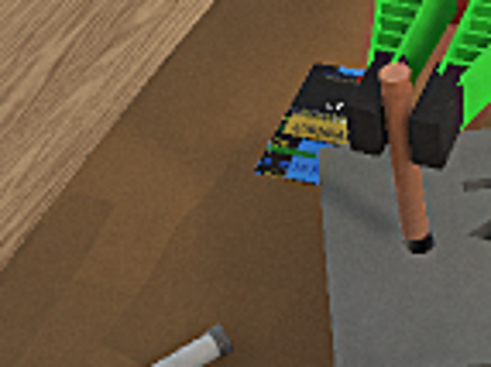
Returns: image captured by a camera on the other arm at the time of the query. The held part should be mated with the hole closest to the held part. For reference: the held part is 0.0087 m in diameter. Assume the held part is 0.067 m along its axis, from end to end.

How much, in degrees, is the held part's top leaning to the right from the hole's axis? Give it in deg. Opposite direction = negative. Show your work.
Bottom at [414, 230]
50 mm back along its center line: [400, 117]
If it were straight, that would be at [407, 118]
The difference has a component of 7.7 px to the left
At about 3.43 px/mm, that's 7.7 / 3.43 = 2.2 mm
Its top leans asin(2.2 / 50) = 3° that way, so its bottom points to the right
Answer: -3
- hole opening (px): [418, 240]
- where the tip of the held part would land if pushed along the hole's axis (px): [416, 248]
